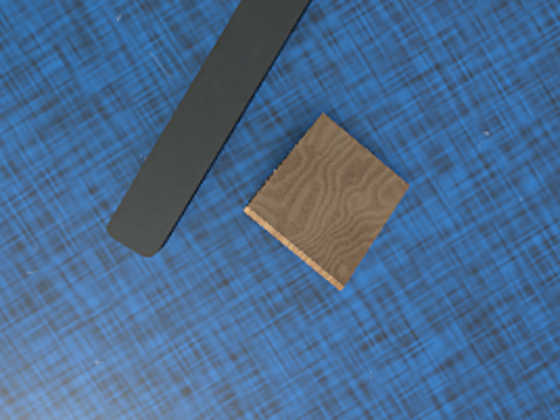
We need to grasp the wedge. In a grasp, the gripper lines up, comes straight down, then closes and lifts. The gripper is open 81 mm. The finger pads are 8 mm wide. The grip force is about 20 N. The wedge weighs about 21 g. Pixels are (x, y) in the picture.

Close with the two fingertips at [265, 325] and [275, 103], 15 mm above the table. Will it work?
No.
